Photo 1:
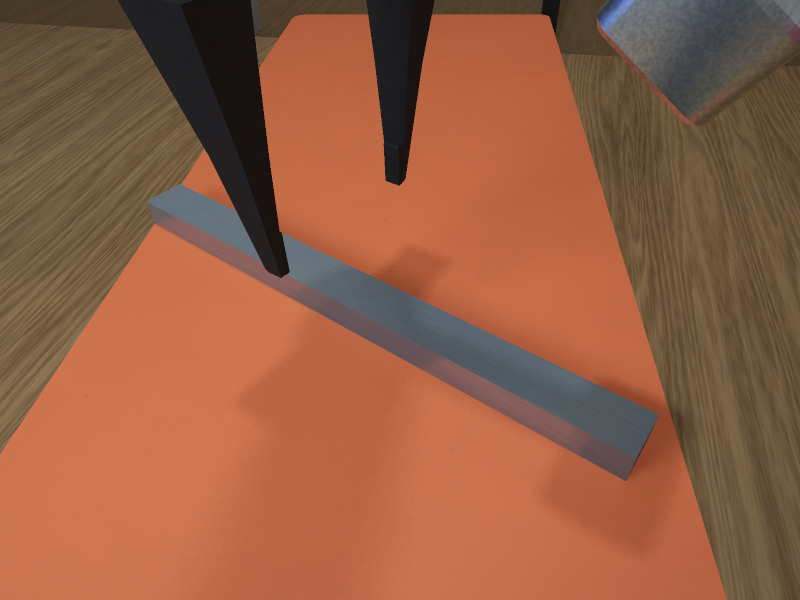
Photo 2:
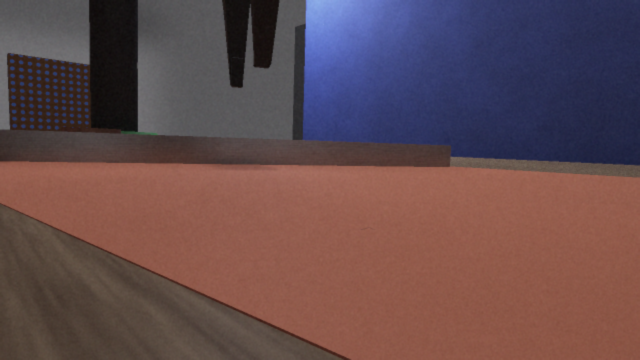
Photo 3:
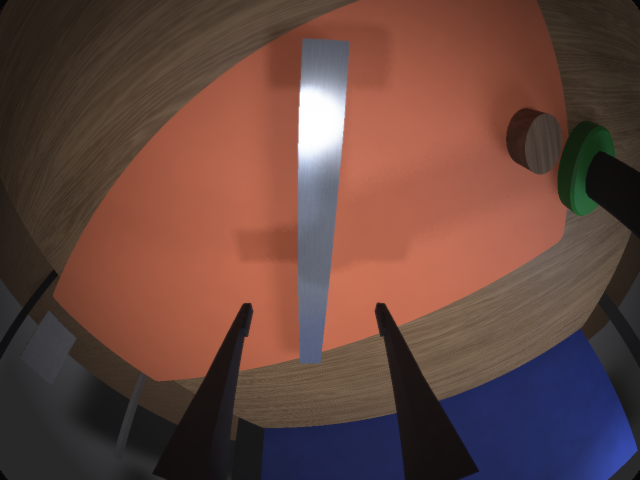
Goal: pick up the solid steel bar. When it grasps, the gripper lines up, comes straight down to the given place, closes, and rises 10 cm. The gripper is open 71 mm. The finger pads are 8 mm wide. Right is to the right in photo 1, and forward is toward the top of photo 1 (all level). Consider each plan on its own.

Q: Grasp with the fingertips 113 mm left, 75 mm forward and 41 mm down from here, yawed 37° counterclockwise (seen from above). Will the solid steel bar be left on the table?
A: Yes

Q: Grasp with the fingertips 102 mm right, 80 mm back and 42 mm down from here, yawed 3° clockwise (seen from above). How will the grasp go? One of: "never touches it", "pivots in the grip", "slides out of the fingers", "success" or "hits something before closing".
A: pivots in the grip

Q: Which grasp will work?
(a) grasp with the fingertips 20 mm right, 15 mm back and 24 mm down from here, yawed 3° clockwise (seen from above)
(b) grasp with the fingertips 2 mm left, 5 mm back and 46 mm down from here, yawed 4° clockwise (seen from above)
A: (b)

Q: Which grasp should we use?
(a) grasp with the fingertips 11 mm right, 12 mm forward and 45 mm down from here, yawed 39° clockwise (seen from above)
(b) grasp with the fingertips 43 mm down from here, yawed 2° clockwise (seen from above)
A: (b)

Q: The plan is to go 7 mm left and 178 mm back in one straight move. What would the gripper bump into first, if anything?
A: Nothing

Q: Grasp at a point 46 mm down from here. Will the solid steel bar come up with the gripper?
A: Yes

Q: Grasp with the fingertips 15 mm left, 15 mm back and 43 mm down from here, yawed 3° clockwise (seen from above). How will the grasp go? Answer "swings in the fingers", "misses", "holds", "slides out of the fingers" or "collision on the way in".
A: holds

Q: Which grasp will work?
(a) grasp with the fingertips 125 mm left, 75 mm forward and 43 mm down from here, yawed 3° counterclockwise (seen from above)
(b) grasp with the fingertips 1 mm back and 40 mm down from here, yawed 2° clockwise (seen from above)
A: (b)
